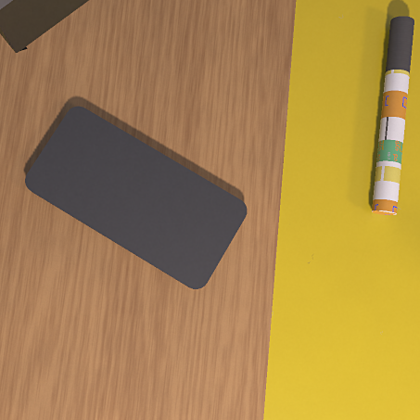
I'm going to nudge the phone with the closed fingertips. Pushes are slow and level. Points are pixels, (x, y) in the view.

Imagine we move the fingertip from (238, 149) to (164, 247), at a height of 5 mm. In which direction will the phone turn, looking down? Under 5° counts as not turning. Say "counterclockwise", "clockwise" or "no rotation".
clockwise
